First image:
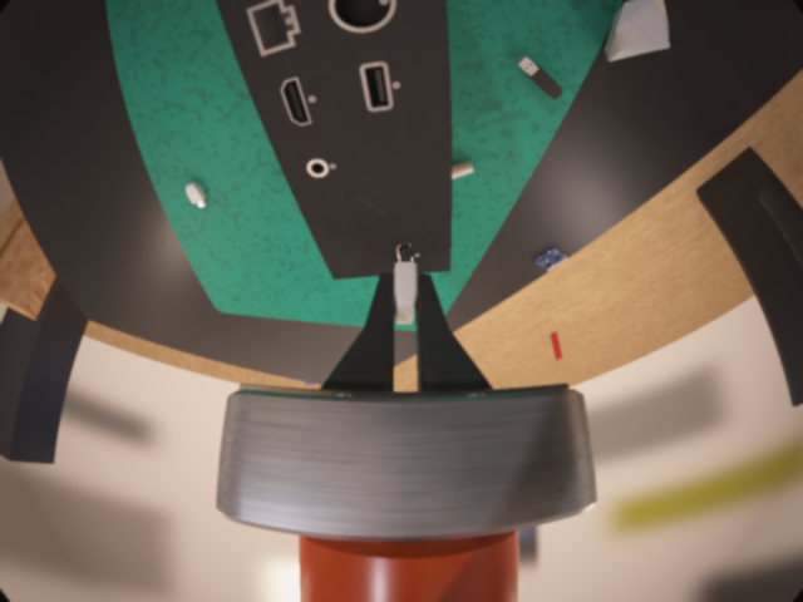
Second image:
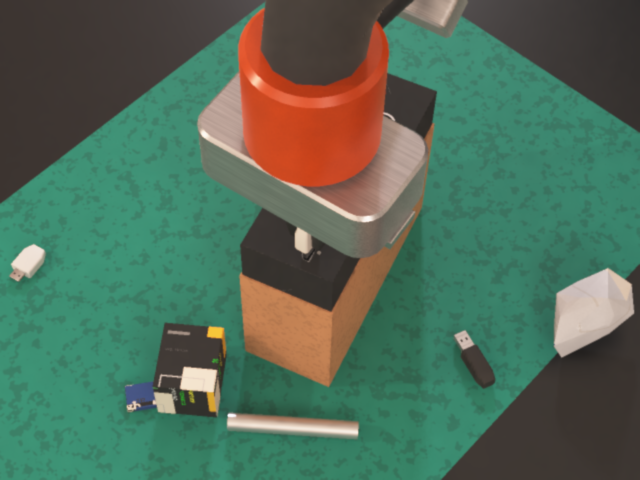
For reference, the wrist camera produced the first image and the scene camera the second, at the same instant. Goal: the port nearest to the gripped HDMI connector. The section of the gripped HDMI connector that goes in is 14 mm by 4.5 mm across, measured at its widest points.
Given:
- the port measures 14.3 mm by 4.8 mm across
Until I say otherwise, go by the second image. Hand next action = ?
Roll the gripped HDMI connector 8° counterclockwise, as seen from its rear end. Then push it straight in.
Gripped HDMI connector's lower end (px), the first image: [404, 258]
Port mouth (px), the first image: [404, 255]
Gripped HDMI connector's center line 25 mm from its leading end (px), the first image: [405, 310]
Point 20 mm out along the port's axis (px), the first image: [405, 295]
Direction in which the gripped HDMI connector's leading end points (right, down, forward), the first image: [0.00, -0.86, 0.51]
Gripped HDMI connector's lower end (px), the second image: [310, 247]
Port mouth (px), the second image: [310, 249]
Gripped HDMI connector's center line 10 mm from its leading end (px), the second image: [310, 237]
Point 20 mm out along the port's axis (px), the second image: [310, 229]
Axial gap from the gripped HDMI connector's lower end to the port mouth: 1.5 mm
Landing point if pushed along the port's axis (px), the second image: [310, 249]
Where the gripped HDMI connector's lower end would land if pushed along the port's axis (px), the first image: [404, 255]
